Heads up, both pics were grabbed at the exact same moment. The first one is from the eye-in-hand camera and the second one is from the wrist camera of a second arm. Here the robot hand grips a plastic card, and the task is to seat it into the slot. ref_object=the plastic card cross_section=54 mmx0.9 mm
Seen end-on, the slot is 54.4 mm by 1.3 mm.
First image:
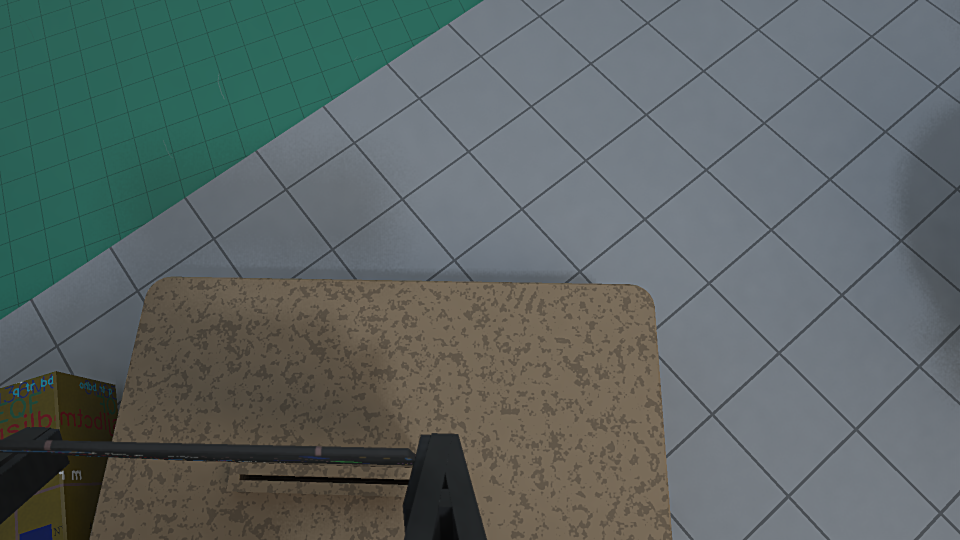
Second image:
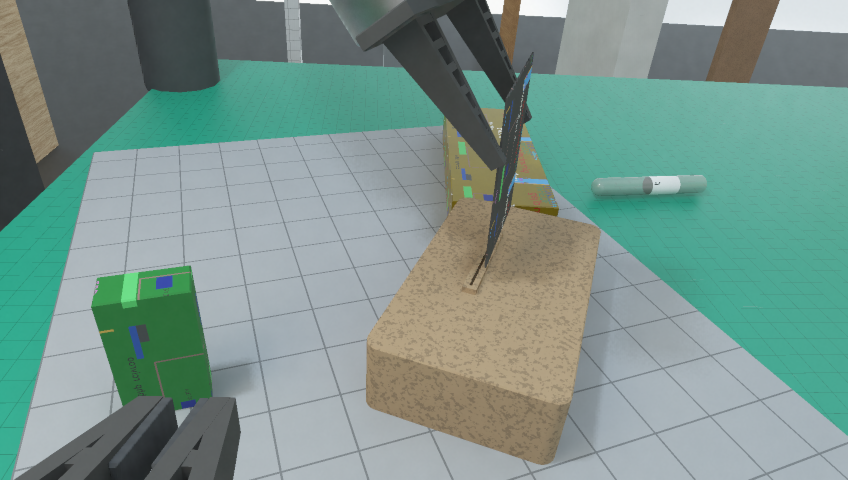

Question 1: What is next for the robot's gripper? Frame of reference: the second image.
Swing the plastic card's rear end 6 degrees to the far side, pivoting on its leading end. Shift the plastic card 5.2 mm left and 5.7 mm to the near side. Then guide it straight in.
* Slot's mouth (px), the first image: [345, 480]
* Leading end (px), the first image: [310, 461]
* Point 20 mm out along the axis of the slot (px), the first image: [322, 481]
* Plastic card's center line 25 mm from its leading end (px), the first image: [285, 459]
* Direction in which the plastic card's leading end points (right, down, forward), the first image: [-0.07, 0.33, 0.94]
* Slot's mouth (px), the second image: [484, 255]
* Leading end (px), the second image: [498, 235]
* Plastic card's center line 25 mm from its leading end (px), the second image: [504, 194]
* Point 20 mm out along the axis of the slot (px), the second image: [489, 222]
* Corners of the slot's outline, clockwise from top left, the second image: [495, 231], [497, 232], [472, 284], [470, 283]
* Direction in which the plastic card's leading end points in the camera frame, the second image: [-0.03, 0.79, 0.62]
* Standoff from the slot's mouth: 9.7 mm
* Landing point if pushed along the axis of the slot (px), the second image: [495, 251]
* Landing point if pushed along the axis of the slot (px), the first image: [322, 462]
